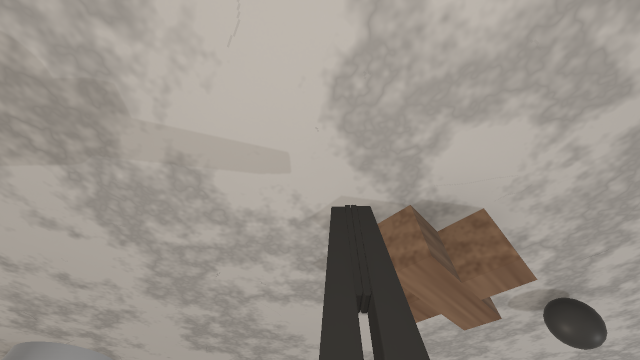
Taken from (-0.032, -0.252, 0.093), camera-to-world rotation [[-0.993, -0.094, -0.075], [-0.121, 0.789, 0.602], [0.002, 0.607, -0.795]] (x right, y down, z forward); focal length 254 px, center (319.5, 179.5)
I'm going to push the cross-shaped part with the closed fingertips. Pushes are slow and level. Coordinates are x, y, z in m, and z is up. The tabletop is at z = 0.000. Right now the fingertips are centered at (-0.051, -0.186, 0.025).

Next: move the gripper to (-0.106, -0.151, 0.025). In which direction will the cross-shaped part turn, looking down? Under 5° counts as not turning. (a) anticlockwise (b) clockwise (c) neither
b
